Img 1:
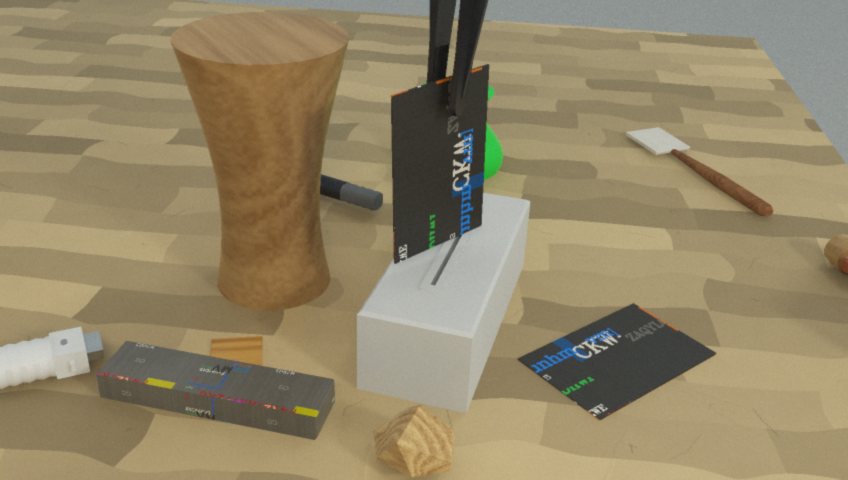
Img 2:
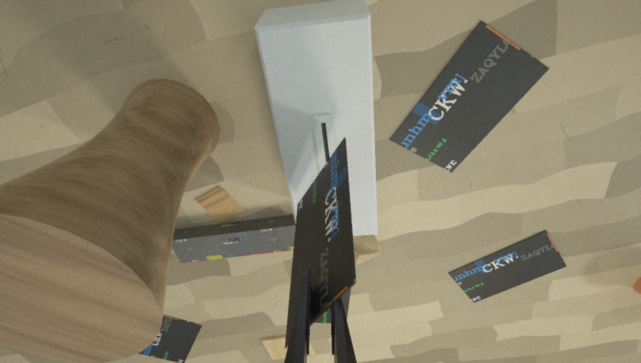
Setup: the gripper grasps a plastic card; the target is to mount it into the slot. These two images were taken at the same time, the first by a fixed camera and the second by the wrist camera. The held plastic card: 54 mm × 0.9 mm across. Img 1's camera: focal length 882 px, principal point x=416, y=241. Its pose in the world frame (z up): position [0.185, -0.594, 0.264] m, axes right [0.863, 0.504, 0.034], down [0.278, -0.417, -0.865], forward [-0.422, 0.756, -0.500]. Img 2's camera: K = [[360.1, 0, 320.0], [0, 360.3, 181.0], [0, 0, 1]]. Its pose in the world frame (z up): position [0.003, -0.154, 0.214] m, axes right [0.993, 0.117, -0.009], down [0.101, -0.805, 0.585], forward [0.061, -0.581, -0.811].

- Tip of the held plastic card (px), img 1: x=439, y=244
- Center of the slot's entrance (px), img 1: x=448, y=256
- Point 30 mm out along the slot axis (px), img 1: x=451, y=201
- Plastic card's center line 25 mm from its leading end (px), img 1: x=439, y=200
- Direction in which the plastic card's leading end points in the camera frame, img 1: [0.00, 0.83, 0.56]
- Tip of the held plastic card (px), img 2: x=319, y=173
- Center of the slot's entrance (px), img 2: x=328, y=167
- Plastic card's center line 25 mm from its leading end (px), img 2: x=319, y=204
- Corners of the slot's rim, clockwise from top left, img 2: x=320, y=123, x=325, y=122, x=335, y=204, x=331, y=205
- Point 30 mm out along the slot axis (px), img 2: x=329, y=200
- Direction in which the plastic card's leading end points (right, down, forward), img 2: [0.01, -0.65, 0.76]
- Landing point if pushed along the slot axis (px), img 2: x=319, y=167
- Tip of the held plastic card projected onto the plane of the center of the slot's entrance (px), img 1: x=438, y=254
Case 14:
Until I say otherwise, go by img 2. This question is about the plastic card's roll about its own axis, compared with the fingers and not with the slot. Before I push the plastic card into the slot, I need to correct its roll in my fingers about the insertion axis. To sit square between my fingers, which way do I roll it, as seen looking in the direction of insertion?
Counterclockwise
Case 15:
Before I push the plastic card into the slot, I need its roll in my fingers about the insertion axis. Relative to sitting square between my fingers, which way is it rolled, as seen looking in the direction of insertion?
Clockwise
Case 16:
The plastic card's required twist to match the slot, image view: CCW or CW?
CCW
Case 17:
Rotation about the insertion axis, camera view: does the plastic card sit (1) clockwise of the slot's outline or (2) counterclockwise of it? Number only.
1
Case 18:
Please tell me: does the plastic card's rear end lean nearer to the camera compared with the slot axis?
No
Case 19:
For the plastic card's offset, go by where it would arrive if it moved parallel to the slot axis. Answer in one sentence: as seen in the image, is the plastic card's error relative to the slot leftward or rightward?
Its error is leftward.
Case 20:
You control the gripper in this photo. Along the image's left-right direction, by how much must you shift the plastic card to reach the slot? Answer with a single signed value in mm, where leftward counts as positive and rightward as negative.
-4.9 mm
